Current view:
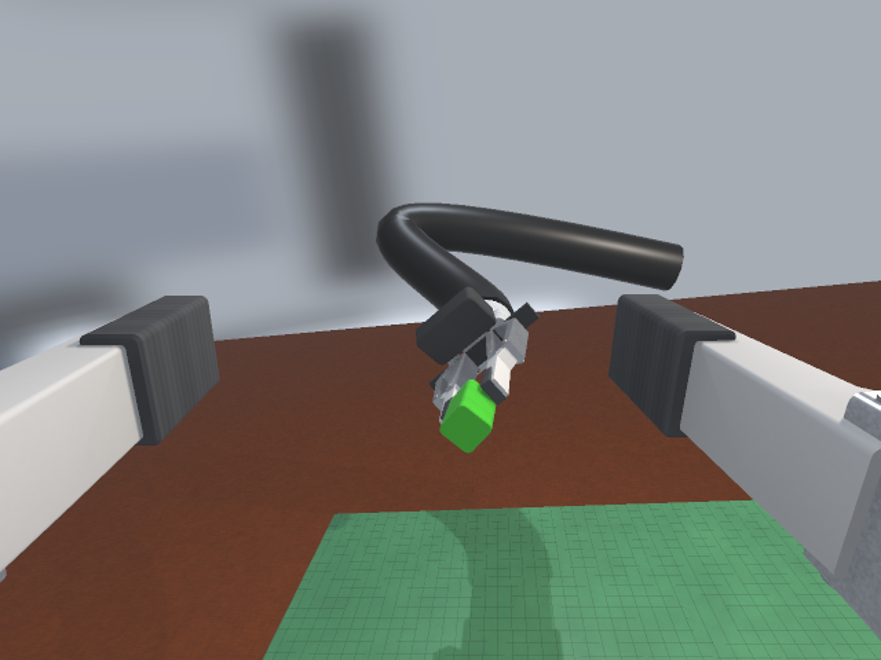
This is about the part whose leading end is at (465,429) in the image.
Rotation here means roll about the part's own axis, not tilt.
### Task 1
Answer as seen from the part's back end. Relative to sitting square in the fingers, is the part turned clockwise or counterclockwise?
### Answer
clockwise
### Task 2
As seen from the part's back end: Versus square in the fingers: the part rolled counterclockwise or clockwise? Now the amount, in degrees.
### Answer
10° clockwise
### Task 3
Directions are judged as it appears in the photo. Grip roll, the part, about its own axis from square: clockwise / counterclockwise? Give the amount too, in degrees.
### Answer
10° counterclockwise
